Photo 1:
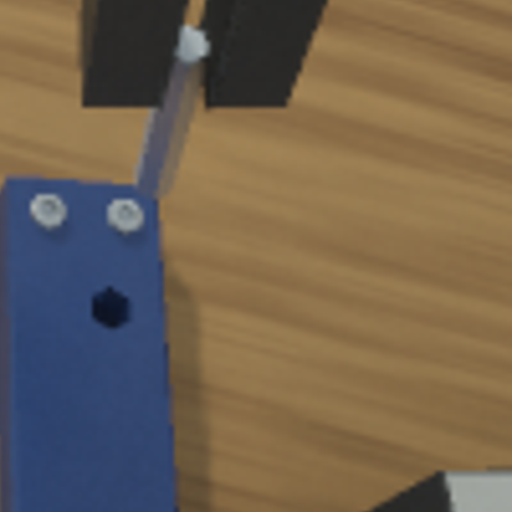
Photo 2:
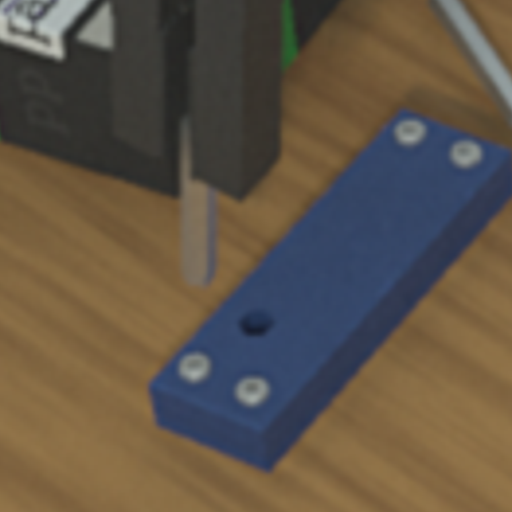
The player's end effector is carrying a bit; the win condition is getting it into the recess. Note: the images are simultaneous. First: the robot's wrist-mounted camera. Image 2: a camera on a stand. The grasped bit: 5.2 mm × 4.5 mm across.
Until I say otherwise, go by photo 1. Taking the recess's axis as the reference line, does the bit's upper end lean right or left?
Left
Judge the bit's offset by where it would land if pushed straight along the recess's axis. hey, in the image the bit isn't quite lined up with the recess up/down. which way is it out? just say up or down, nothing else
up
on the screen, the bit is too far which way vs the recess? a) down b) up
b
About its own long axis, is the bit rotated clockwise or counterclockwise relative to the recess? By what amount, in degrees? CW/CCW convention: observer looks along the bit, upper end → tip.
Unclear from this view: somewhere between 11° clockwise and 22° counterclockwise. A closer look or another angle would help.
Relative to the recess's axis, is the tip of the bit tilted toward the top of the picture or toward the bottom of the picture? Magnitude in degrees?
1° down
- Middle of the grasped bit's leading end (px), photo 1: (152,184)
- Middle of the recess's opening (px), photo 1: (110,308)
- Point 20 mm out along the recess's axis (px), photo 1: (153,255)
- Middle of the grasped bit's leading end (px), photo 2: (198,276)
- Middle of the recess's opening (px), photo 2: (256,323)
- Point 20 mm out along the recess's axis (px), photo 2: (240,230)
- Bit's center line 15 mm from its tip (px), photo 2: (198,212)
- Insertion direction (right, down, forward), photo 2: [0.02, 0.66, 0.75]
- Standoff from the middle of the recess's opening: 18.7 mm
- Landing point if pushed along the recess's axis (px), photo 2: (214,362)
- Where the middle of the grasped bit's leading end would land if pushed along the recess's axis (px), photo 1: (114,237)
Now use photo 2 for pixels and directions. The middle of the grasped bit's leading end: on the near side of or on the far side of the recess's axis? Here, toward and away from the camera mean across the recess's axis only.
Near side
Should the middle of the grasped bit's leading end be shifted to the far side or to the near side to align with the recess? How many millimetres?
7.0 mm to the far side
